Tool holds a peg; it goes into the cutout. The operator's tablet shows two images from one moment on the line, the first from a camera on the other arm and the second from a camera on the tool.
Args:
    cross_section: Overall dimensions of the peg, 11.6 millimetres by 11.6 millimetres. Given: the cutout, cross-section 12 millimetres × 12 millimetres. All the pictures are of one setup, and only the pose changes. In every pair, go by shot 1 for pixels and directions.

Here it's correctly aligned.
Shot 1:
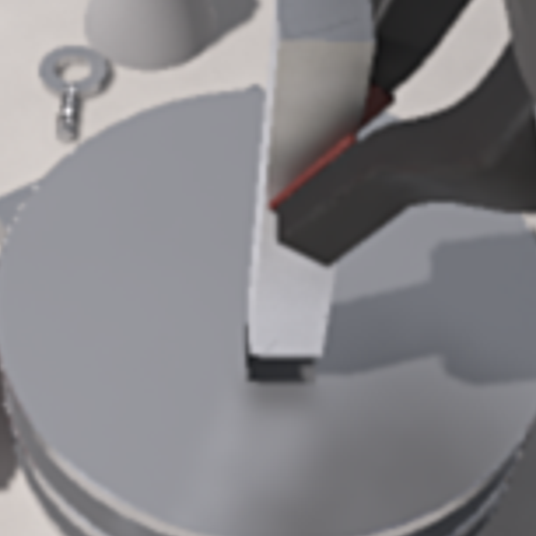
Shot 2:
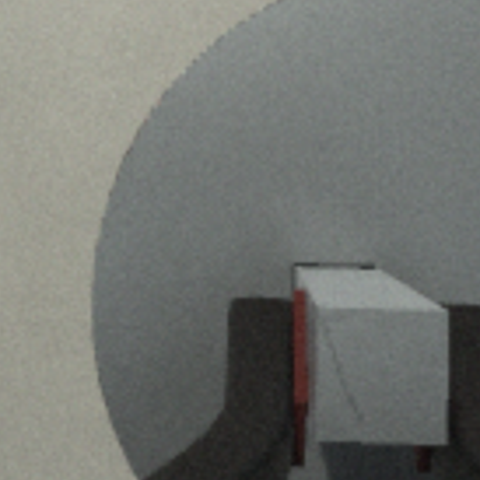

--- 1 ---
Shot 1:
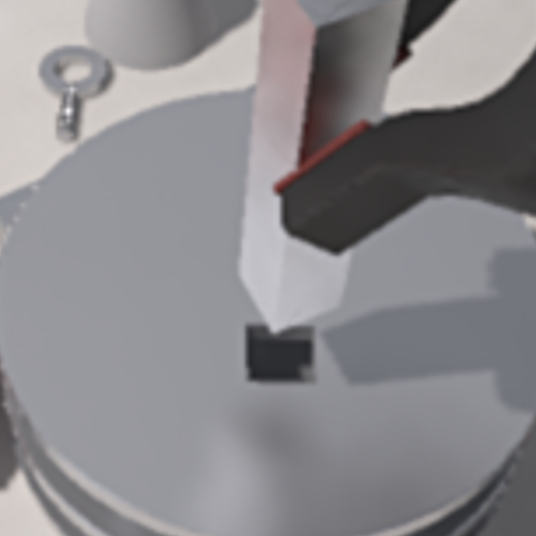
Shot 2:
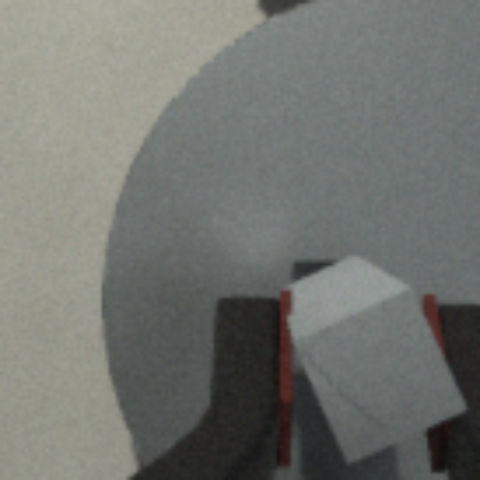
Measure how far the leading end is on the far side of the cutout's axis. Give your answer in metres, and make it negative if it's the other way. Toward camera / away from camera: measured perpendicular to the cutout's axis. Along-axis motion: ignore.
-0.0027

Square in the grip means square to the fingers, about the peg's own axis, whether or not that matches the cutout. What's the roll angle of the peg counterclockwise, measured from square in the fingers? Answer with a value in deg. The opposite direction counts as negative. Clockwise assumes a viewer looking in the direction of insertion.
26

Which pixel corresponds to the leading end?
(289, 290)

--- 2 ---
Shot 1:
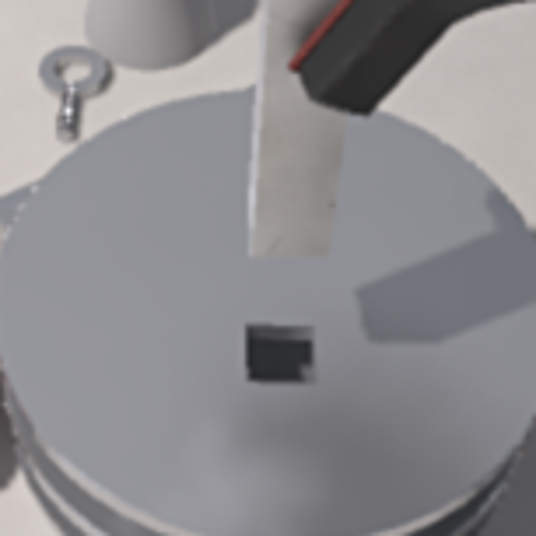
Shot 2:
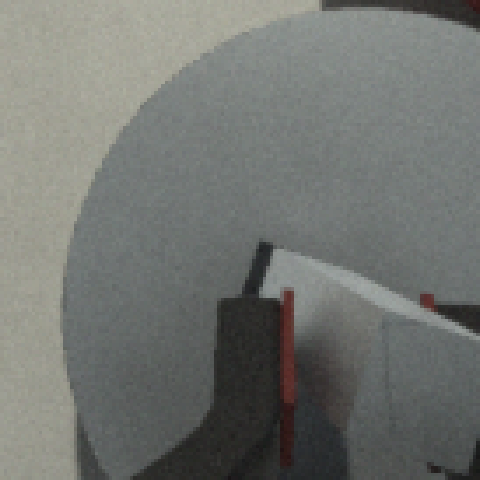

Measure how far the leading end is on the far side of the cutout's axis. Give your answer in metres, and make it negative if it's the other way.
0.0017

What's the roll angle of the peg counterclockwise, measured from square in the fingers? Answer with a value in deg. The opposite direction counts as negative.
-17

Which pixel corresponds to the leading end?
(287, 231)

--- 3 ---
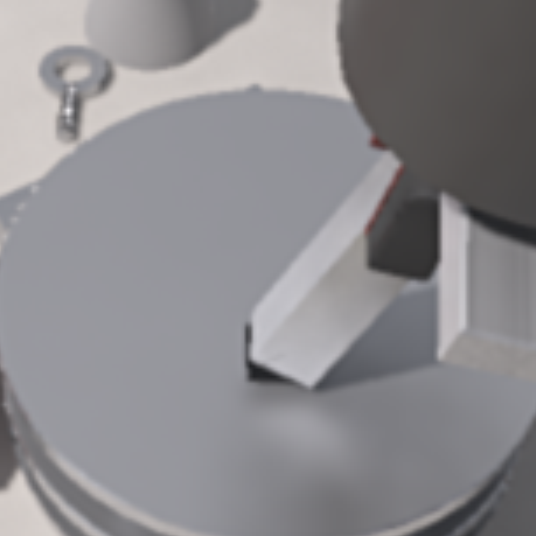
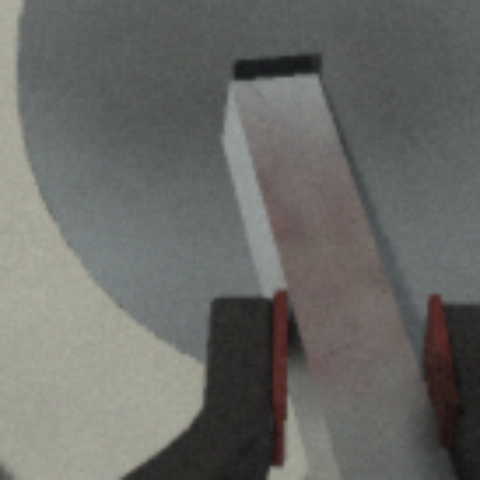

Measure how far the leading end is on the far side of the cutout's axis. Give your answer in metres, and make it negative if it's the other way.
-0.0017

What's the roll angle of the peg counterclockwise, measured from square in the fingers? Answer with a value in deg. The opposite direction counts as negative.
-5

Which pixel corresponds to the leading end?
(281, 348)
